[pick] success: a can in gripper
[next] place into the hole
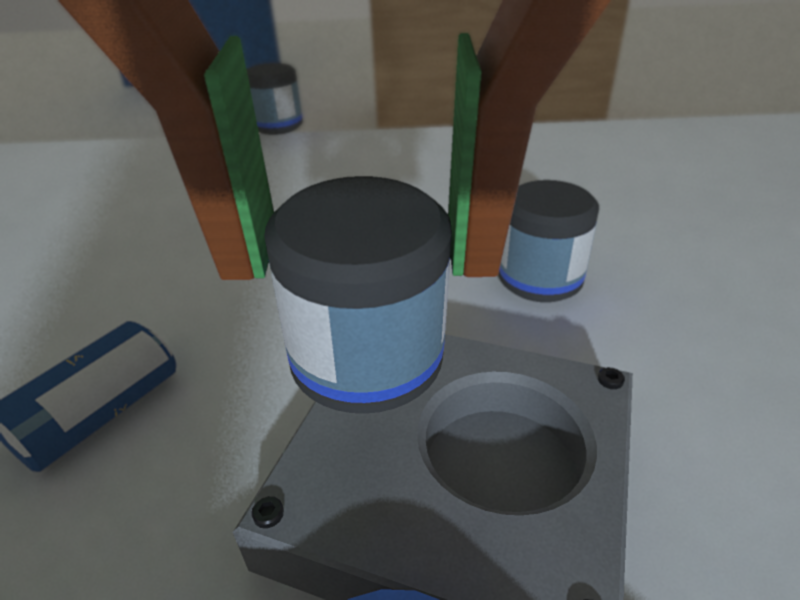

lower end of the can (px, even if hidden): (366, 358)
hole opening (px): (505, 434)
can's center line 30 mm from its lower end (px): (359, 237)
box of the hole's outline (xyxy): [426, 377, 587, 506]
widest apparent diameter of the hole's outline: 164 px
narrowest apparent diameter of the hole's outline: 126 px
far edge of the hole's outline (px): (499, 377)
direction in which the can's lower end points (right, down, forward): [0.00, 0.76, 0.65]
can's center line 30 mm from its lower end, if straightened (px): (354, 233)
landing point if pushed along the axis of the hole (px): (374, 440)
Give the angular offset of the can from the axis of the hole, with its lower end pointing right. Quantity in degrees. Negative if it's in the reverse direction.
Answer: -2.0
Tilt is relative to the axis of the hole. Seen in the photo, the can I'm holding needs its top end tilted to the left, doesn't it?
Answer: Yes
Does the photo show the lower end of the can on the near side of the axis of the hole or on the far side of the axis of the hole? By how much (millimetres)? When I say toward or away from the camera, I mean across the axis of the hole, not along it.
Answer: near side, 3.2 mm
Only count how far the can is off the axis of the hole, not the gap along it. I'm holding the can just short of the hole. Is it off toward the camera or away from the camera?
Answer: It's off toward the camera.
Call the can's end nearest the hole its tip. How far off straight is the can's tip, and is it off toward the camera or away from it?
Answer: 2.7°, away from the camera
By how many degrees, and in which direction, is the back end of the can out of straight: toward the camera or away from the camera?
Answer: 2.7°, toward the camera
